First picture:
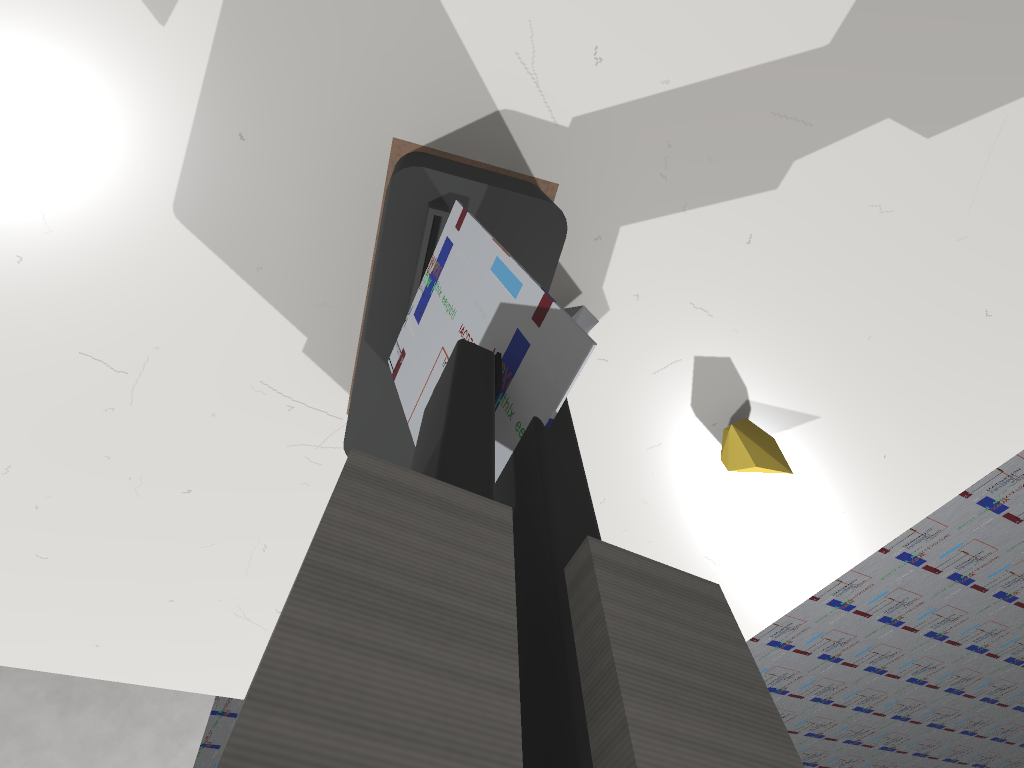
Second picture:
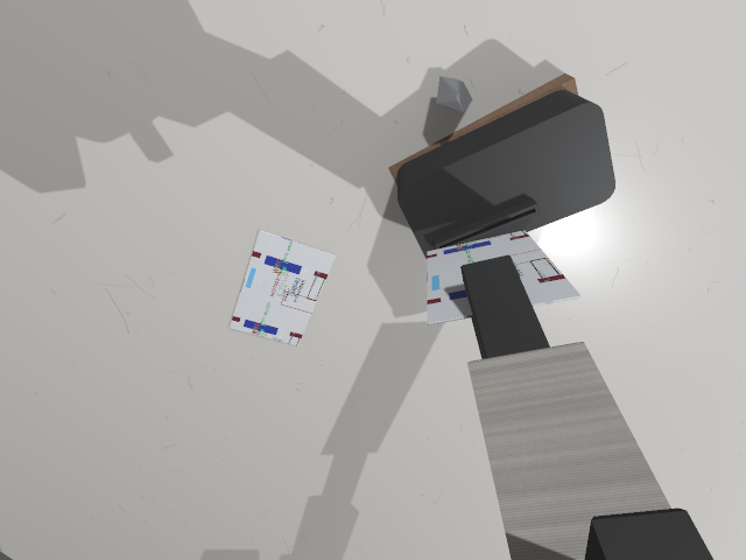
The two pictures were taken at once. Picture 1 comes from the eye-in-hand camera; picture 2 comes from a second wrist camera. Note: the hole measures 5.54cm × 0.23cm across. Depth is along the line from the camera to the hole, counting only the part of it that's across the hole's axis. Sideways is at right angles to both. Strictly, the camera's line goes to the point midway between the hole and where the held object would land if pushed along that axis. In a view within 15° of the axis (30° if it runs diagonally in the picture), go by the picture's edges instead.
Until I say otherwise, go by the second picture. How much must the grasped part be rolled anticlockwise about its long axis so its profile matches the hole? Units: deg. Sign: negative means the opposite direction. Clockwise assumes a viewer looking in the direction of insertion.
11
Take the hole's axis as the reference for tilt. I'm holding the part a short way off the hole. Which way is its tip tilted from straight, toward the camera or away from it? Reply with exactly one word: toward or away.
away
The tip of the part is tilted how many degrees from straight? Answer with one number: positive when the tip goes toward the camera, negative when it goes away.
-13°
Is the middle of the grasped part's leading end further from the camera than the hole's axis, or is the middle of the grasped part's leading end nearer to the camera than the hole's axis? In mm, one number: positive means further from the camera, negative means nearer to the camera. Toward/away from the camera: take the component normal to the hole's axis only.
1.1
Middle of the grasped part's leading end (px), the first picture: (421, 285)
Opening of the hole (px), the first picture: (419, 303)
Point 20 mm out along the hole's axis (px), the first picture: (418, 328)
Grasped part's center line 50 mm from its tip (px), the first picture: (466, 370)
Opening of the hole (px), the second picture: (485, 230)
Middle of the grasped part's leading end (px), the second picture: (474, 241)
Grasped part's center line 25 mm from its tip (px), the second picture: (480, 256)
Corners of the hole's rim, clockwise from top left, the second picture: (439, 246), (534, 208), (535, 212), (440, 249)
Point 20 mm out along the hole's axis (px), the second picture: (493, 247)
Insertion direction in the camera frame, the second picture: [0.04, -0.57, 0.82]
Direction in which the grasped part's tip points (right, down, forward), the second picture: [0.12, -0.38, 0.92]
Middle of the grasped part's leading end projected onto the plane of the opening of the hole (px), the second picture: (472, 236)
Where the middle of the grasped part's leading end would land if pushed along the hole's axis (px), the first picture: (421, 279)
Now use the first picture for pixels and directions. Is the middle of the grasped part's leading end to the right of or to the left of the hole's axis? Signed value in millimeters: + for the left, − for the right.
-0.3
